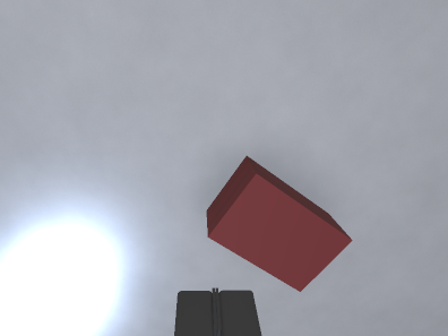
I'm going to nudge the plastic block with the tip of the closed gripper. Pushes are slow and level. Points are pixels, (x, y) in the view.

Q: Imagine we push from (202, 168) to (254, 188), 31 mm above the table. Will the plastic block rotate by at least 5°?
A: Yes.
